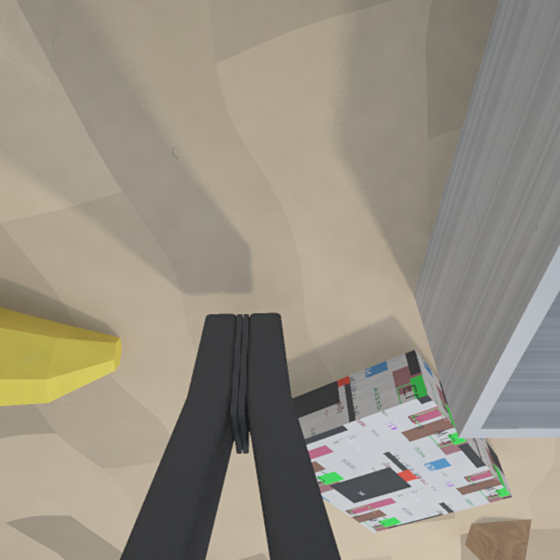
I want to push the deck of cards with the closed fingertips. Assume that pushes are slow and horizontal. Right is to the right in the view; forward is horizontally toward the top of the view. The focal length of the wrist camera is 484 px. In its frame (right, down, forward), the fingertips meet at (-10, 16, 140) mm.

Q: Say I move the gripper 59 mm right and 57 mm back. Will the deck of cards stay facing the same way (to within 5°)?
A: No

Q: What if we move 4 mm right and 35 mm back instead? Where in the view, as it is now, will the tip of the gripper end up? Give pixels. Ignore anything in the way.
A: (261, 404)

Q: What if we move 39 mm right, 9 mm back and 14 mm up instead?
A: (384, 394)
